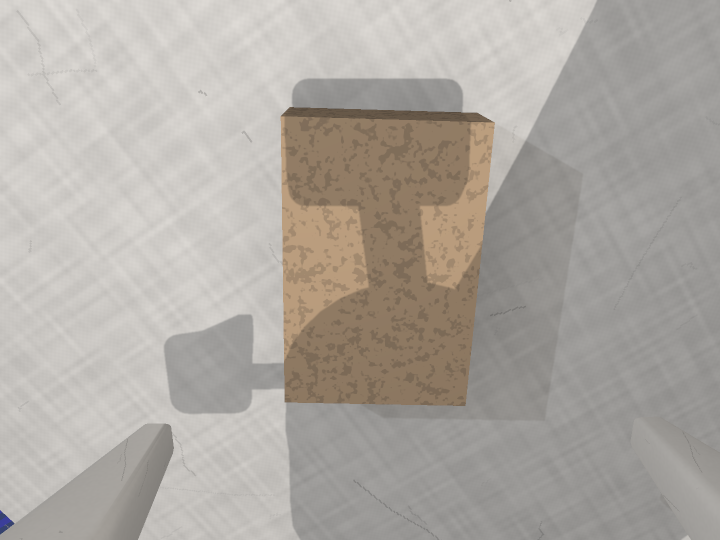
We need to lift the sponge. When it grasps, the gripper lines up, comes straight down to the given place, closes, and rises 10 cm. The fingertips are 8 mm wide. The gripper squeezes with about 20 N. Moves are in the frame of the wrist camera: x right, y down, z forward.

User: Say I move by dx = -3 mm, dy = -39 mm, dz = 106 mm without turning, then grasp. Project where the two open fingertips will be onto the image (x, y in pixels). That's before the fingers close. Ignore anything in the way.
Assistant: (247, 260) and (501, 258)

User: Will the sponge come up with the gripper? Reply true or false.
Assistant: true

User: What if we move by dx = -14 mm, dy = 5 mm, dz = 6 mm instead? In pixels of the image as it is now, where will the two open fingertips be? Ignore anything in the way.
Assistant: (116, 452) and (555, 446)
